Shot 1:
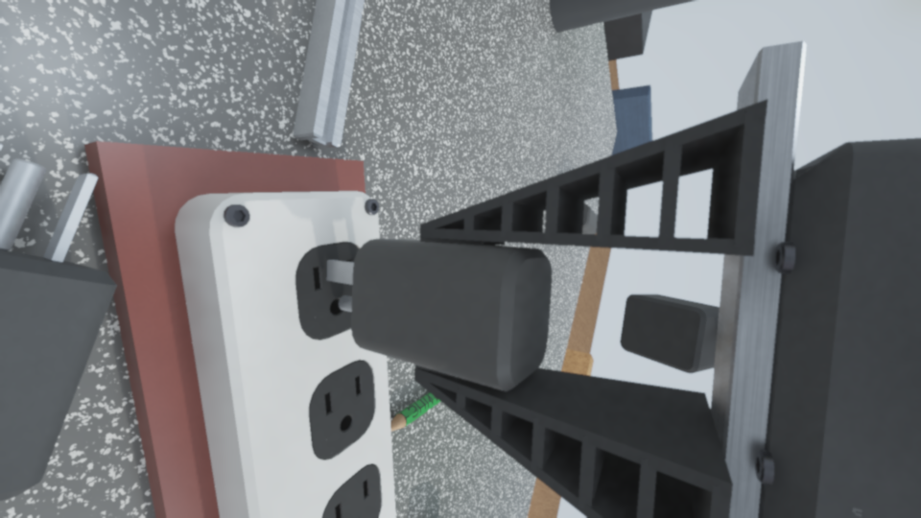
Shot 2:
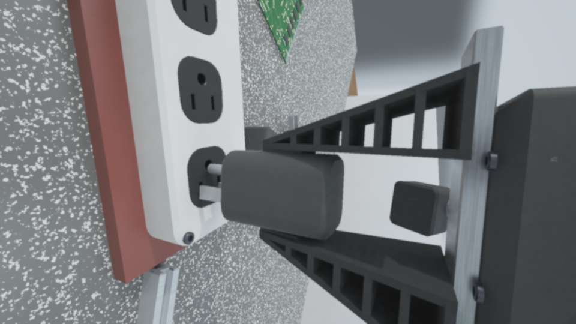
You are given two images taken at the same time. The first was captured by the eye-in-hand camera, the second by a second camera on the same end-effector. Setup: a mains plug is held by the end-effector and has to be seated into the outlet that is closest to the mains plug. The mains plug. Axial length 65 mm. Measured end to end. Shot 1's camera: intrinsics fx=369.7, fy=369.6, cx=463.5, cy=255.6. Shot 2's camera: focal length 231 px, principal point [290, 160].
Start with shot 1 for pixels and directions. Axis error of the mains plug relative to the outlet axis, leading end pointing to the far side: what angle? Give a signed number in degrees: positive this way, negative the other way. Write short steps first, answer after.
If it were straight, the mains plug would be seen about 41° from end-on
It's seen about 41° from end-on
Its rear end leans 41 - 41 = 0°
So: 0
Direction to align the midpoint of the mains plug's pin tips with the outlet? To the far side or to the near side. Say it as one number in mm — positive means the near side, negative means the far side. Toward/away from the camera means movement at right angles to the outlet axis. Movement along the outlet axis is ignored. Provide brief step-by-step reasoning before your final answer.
Shot 1: leading end at [344, 284], outlet at [335, 289]
Shot 2: leading end at [210, 180], outlet at [210, 176]
Let g be the gap along the axis, d the offset away from shot 1's camera, and s the offset downward in shot 1
s ≈ -2.1 mm
In shot 1 it looks 2.1 mm out along the axis: 0.65 g + 0.76 d + 0.01 s = 2.1
In shot 2 it looks 0.3 mm out along the axis: 0.73 g - 0.68 d + 0.04 s = 0.3
Solving: g = 1.7 mm, d = 1.3 mm
So: 1.3
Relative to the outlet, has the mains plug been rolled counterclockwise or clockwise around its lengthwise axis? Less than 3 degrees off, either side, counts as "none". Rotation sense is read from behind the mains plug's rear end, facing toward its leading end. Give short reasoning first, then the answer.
Across its leading end, its midline runs from [343, 309] to [345, 259]
Matched to the outlet, that would run from [346, 308] to [342, 259]
So it's rolled about 8° clockwise
So: Clockwise
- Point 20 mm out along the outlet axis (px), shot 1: [381, 298]
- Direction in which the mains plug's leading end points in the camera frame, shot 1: [-0.85, -0.08, 0.52]
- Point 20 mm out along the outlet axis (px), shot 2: [241, 179]
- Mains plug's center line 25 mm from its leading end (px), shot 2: [251, 185]
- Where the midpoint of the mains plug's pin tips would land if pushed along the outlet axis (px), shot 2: [207, 179]
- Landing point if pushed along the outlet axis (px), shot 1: [340, 283]
